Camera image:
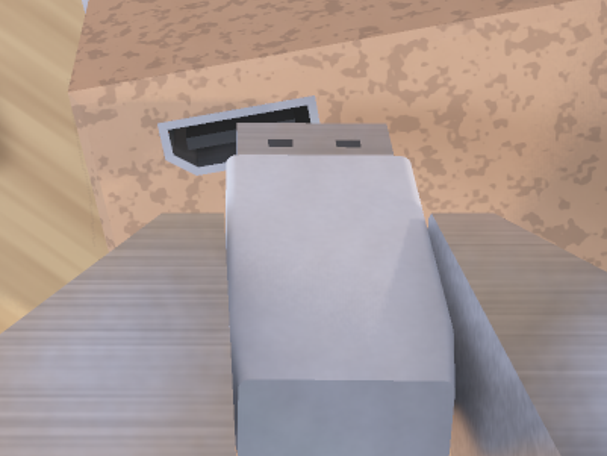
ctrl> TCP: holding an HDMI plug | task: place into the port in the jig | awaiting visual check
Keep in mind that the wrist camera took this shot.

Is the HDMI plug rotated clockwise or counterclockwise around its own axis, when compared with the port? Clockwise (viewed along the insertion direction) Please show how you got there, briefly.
Across its leading end, its midline runs from [236, 142] to [385, 143]
Matched to the port, that would run from [238, 155] to [384, 130]
So it's rolled about 11° clockwise
So: clockwise
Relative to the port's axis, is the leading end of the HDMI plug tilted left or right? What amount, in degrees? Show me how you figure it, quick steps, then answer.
Leading end at [310, 143]
30 mm back along its center line: [334, 335]
If it were straight, that would be at [341, 324]
The difference has a component of 7.8 px left
At about 13.54 px/mm, that's 7.8 / 13.54 = 0.6 mm
Its tail end leans asin(0.6 / 30) = 1° that way, so its leading end points right
So: 1 degree right
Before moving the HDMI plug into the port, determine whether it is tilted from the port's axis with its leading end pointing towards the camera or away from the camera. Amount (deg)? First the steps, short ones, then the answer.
If it were straight, the HDMI plug would be seen about 27° from end-on
It's seen about 28° from end-on
Its tail end leans 28 - 27 = 1° away from the camera, so its leading end points towards the camera
So: 1 degree towards
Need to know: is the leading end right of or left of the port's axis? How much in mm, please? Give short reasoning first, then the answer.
Leading end at [310, 143], port at [241, 138]
Gap along the axis ≈ 7.7 mm
Pushed straight in, it lands at [305, 108]
Its miss has a component of 66.4 px right
Scale that way ≈ 9.98 px/mm
Offset = 66.4 / 9.98 = 6.7 mm
So: 6.7 mm right
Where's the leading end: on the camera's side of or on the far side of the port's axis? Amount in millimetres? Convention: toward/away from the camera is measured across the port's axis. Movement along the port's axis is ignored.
2.5 mm to the camera's side
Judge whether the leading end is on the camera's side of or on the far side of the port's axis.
camera's side
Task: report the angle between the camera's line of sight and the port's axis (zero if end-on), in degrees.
26
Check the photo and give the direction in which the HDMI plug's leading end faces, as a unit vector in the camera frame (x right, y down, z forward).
[0.02, -0.41, 0.91]
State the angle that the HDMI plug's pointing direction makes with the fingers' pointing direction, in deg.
2
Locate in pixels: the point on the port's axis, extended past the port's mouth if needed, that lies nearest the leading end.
[243, 173]
